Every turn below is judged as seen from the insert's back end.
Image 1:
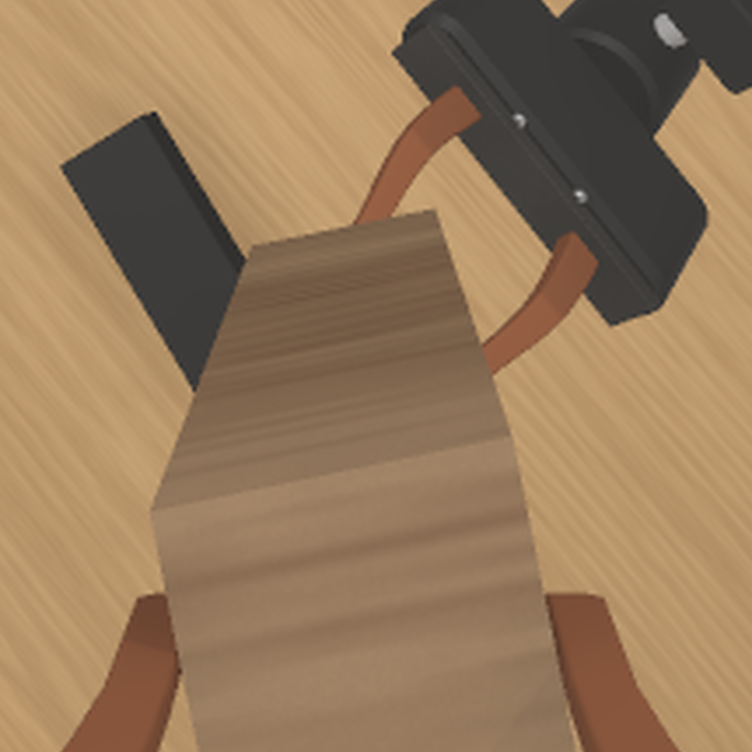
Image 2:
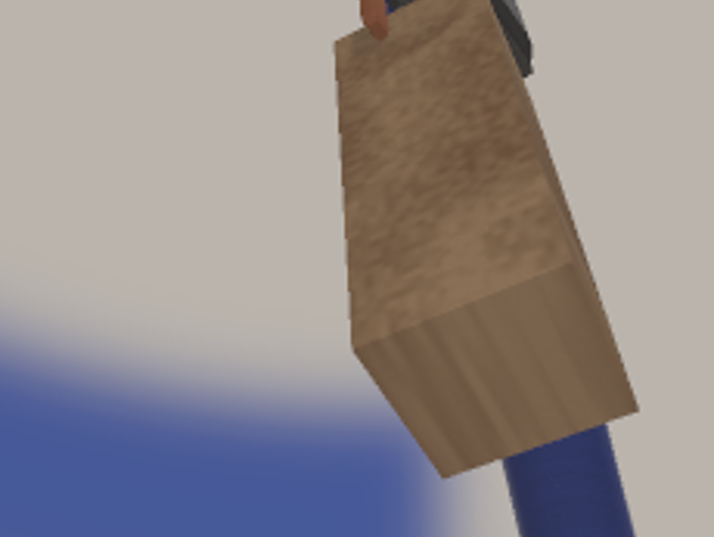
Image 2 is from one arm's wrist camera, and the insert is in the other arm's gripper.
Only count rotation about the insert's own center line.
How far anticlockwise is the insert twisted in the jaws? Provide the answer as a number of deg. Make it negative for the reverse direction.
11
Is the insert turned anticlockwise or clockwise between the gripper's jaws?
Anticlockwise
